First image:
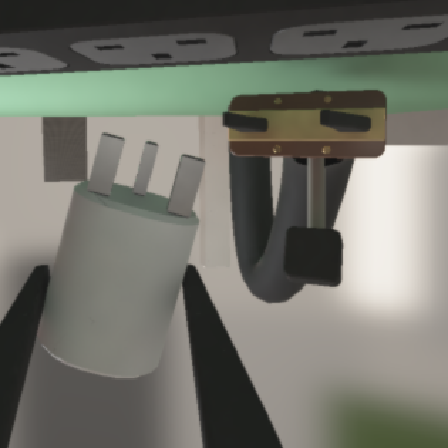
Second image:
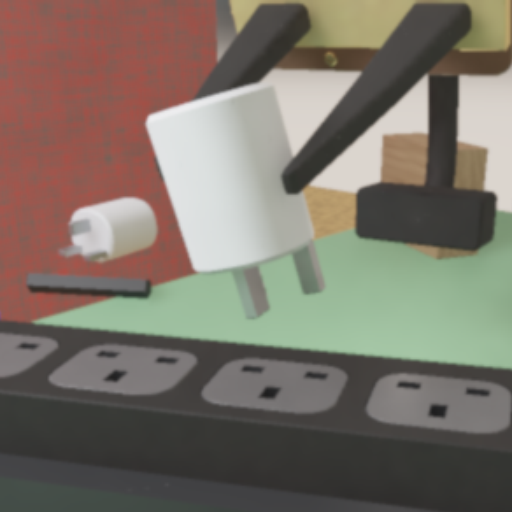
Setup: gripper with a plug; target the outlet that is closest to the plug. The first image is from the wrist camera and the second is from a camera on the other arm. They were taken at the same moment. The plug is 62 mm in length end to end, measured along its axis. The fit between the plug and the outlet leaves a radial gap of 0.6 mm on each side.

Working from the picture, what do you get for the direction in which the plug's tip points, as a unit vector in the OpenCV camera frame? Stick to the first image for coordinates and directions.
[0.26, -0.96, -0.10]
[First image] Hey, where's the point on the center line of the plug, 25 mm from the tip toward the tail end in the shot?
(130, 226)
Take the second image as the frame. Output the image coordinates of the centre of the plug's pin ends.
(270, 306)
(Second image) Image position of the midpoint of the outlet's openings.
(276, 383)
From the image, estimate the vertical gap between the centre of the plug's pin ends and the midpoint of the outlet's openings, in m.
0.026 m
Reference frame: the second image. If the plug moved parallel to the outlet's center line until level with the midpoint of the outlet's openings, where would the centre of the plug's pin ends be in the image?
(272, 383)
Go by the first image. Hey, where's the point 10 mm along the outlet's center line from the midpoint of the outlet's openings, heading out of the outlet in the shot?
(157, 87)
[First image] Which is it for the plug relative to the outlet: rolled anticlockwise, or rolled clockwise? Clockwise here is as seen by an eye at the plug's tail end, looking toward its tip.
clockwise
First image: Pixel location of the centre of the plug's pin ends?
(153, 143)
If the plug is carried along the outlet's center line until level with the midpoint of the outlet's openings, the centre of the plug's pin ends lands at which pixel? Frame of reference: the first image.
(151, 52)
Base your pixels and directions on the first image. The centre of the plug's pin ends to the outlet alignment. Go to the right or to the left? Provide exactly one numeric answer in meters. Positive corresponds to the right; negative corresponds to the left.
0.001
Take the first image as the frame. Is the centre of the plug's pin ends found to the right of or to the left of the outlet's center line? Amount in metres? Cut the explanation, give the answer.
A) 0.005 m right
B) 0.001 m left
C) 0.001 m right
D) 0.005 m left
B
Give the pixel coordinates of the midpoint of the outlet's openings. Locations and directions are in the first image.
(156, 51)
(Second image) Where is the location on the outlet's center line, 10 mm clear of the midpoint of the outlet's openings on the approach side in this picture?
(276, 354)
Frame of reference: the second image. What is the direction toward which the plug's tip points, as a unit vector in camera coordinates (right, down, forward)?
[0.26, 0.89, 0.36]
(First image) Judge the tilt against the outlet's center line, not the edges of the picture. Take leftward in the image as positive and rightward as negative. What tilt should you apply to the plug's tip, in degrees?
16°
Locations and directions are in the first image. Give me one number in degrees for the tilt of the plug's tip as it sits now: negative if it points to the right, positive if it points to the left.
-16°
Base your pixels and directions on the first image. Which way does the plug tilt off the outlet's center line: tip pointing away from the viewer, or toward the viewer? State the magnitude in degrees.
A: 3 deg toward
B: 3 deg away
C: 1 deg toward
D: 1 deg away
A
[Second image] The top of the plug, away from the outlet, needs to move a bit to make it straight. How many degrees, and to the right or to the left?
16° to the right
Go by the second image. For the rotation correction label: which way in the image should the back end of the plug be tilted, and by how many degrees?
Right, 16°
